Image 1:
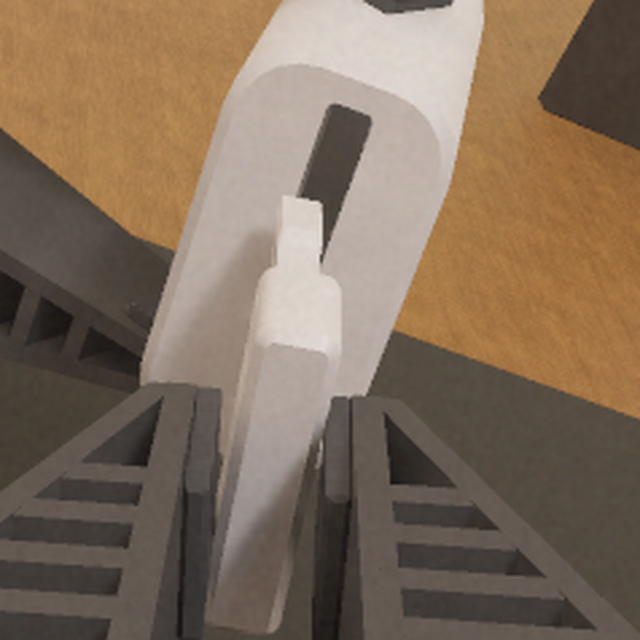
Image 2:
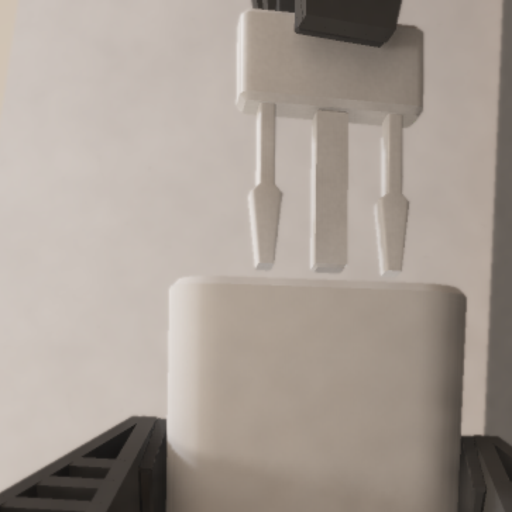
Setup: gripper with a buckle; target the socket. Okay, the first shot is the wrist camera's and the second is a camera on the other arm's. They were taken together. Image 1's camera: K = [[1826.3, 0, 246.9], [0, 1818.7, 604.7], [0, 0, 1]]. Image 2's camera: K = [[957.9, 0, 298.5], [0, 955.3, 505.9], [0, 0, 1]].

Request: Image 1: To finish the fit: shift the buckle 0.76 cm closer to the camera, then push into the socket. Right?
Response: Not yet. Swing the buckle's rear end 7 degrees left, pivoting on its leading end. Roll it 8 degrees clockwise, as seen from its rear end. Then make that move, and slide it straight in.
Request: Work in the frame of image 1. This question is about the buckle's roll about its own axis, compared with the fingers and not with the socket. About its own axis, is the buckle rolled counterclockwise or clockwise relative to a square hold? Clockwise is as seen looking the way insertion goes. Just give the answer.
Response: clockwise
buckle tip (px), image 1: [279, 305]
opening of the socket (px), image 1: [309, 229]
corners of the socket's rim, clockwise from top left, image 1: [329, 100], [375, 117], [290, 348], [247, 333]
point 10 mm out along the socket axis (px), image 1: [295, 264]
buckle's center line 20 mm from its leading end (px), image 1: [273, 391]
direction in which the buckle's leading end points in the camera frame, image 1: [0.04, -0.54, 0.84]
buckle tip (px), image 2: [328, 270]
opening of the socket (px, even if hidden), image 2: [280, 287]
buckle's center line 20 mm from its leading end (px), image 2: [329, 147]
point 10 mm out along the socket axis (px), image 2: [282, 224]
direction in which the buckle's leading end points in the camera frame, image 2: [-0.01, 1.00, -0.03]
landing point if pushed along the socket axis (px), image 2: [328, 289]
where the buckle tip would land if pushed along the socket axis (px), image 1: [284, 294]
